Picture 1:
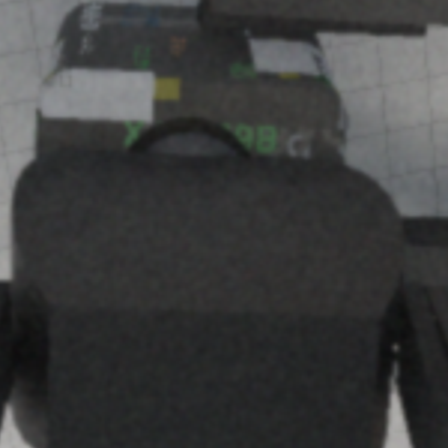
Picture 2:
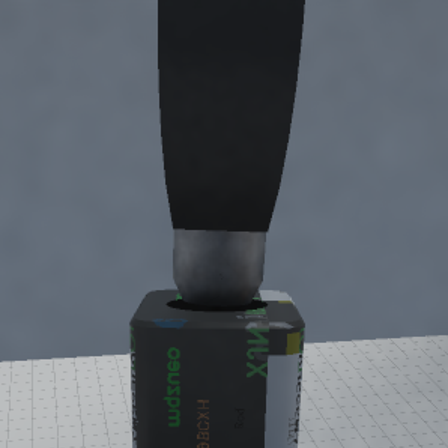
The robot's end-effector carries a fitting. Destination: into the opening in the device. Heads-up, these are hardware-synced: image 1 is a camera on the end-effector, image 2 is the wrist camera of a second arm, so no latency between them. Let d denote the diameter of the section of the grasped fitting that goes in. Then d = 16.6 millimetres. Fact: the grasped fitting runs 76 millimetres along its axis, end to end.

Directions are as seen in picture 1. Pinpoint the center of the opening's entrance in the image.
(187, 185)

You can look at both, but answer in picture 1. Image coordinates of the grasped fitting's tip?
(188, 187)

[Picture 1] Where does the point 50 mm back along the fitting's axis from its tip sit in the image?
(201, 302)

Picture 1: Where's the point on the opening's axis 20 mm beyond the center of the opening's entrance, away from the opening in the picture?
(189, 229)

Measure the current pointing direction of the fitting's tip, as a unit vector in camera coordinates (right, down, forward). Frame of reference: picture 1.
[-0.03, -0.34, 0.94]

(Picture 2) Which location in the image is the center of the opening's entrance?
(217, 304)

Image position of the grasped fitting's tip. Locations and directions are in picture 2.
(216, 300)

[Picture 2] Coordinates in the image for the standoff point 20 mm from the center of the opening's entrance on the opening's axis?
(219, 187)

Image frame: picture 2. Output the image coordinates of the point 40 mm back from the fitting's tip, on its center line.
(228, 52)

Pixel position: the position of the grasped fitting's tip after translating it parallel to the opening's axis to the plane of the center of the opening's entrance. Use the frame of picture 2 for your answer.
(216, 304)

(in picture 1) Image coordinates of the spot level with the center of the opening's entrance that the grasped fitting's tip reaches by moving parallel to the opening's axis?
(188, 185)

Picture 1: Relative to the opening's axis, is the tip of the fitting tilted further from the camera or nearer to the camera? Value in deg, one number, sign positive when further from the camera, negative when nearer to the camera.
2

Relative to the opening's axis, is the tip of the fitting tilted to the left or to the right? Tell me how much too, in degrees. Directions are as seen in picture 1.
Left, 1 degree

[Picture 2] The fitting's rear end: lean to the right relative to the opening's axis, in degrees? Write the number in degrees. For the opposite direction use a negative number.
2

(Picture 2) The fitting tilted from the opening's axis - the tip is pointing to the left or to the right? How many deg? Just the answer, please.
Left, 2 degrees
